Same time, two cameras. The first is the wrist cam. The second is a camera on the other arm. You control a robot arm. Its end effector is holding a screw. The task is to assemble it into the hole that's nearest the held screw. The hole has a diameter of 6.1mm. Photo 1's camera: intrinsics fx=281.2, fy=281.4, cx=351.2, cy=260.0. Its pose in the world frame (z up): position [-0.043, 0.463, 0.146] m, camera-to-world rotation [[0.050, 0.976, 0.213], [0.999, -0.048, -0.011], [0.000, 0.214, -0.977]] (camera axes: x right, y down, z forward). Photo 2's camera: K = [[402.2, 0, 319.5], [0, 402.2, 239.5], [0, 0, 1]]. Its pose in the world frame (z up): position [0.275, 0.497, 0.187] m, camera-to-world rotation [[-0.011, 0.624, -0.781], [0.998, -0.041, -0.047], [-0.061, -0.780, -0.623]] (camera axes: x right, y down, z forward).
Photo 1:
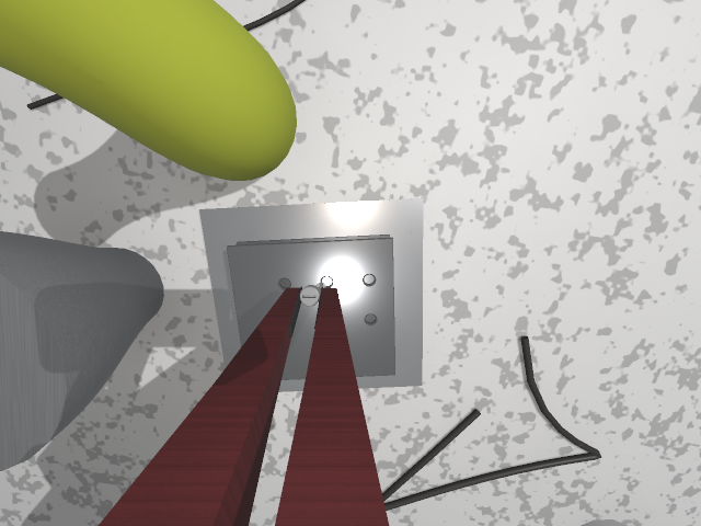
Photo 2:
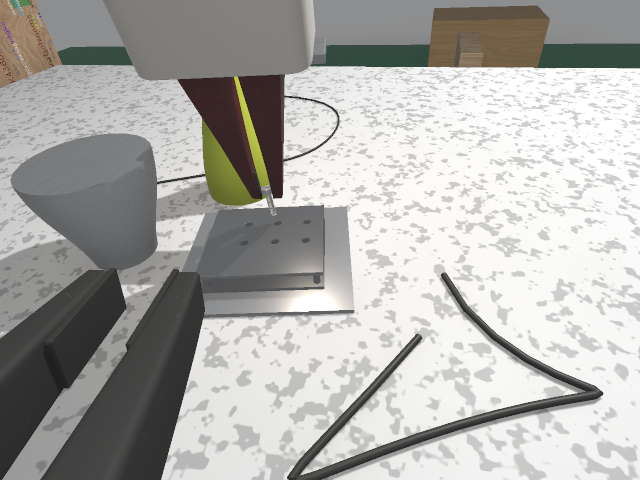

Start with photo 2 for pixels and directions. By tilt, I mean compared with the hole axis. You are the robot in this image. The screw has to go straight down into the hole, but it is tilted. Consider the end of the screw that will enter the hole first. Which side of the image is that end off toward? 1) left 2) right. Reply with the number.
2

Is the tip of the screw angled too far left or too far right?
Too far right

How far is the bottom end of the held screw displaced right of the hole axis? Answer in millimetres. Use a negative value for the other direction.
-2

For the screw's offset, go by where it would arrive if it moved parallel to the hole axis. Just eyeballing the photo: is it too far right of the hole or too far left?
It's too far left.

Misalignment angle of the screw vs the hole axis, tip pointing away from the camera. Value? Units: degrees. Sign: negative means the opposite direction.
-8.2

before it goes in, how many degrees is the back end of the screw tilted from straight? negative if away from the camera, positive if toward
-8.2°
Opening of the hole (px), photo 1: [326, 282]
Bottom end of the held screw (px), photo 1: [321, 286]
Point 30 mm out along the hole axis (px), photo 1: [321, 300]
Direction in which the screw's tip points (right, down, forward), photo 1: [0.13, -0.10, 0.99]
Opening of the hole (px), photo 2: [277, 222]
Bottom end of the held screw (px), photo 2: [273, 214]
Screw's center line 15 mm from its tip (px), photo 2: [269, 198]
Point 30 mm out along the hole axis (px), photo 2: [272, 192]
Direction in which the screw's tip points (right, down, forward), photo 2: [0.18, 0.84, 0.51]
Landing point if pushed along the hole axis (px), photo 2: [274, 222]
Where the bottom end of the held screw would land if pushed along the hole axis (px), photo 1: [323, 282]
